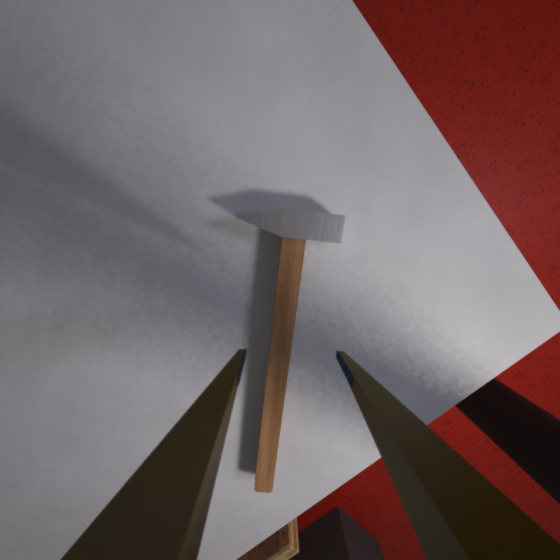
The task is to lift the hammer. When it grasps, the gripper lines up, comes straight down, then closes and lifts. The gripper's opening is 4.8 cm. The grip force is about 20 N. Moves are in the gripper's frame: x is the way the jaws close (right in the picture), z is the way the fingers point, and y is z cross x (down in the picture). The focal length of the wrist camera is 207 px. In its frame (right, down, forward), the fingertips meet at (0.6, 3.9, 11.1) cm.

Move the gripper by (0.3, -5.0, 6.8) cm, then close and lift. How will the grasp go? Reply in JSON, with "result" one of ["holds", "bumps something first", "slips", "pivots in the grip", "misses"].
{"result": "holds"}
